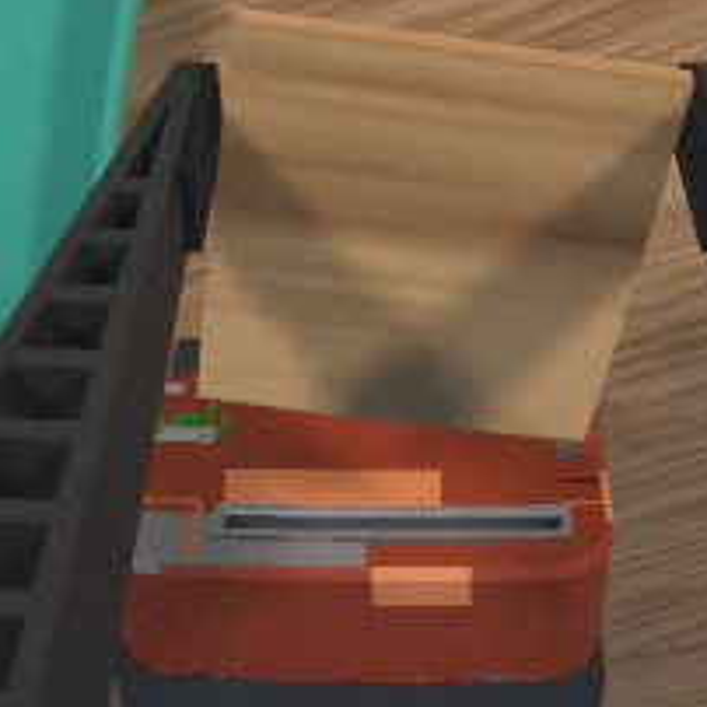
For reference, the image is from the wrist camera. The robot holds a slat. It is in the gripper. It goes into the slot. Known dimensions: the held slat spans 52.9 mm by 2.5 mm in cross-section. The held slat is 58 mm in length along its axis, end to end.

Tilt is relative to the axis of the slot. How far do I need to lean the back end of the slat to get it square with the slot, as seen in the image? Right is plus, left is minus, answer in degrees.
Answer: -9°
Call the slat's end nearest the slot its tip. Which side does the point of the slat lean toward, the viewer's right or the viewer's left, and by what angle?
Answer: The viewer's left, 9°
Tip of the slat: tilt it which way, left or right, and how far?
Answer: 9° to the right
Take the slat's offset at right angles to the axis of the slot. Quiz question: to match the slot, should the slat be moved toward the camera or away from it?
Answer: Away from it
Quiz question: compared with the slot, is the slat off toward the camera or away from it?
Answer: Toward it
